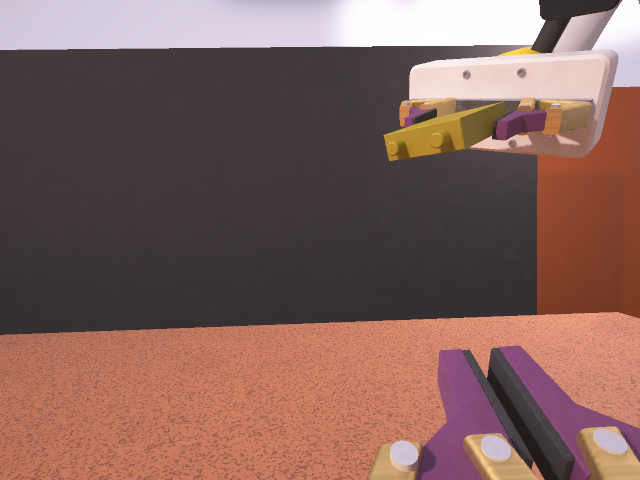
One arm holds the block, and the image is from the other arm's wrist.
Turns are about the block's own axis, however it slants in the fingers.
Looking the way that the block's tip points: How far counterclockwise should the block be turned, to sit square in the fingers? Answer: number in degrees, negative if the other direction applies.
14

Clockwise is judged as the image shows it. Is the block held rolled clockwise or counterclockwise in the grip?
Counterclockwise

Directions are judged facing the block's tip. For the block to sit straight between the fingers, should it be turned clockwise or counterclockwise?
Clockwise

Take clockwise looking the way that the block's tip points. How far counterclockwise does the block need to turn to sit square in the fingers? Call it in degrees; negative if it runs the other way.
14
